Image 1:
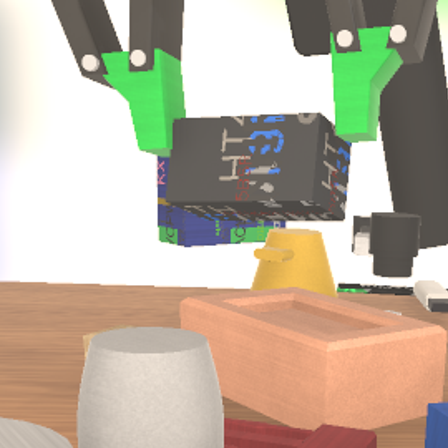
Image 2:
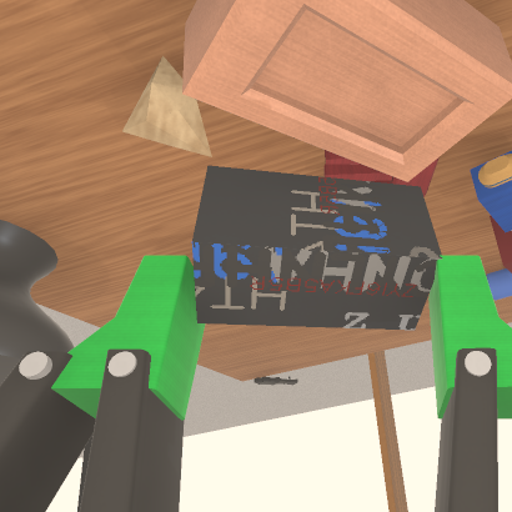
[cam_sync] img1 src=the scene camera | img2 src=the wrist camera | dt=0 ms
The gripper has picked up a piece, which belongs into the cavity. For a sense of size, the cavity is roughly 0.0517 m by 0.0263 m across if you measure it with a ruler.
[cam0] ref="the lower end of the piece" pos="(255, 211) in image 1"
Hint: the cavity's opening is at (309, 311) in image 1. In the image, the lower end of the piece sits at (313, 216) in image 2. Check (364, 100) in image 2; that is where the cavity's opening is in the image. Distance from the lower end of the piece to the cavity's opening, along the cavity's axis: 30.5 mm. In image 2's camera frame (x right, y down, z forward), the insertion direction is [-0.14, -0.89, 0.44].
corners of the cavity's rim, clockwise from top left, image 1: (229, 300), (293, 294), (395, 323), (329, 332)
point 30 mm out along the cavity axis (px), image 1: (312, 215)
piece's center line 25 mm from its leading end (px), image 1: (263, 130)
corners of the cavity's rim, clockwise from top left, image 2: (306, 15), (465, 106), (403, 159), (250, 94)
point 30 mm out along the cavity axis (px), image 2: (380, 194)
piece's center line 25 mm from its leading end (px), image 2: (317, 290)
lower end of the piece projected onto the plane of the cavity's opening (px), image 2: (304, 121)
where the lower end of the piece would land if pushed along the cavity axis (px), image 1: (254, 310)

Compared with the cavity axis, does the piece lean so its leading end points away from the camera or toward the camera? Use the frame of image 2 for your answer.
away

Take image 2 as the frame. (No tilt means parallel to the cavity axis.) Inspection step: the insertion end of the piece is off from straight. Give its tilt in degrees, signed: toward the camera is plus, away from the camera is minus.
-19.0°

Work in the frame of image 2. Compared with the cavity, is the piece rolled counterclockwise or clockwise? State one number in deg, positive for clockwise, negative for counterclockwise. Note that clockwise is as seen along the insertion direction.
-25.0

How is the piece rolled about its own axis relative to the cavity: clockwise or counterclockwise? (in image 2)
counterclockwise

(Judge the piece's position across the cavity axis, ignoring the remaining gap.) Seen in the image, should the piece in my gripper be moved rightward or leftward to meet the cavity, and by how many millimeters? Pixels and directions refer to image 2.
Rightward, 17 mm

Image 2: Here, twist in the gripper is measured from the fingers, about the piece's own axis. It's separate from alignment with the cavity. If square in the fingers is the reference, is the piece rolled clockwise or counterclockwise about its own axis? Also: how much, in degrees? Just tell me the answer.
clockwise, 11.0 degrees

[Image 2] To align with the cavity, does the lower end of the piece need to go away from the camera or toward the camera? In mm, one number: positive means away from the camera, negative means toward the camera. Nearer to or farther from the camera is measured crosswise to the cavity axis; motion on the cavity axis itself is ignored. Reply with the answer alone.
-5

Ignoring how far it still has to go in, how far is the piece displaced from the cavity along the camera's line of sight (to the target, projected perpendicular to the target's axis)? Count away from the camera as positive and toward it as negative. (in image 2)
+5 mm
